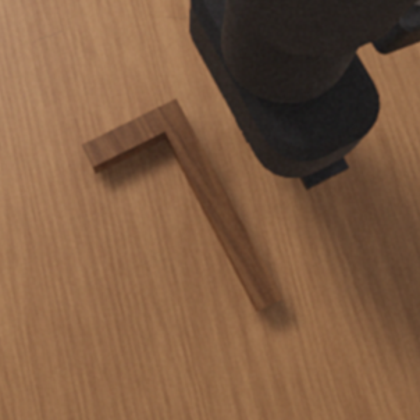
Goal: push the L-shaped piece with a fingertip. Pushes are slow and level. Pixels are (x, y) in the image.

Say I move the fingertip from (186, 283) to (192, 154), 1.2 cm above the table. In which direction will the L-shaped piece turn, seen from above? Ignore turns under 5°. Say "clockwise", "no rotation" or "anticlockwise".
no rotation
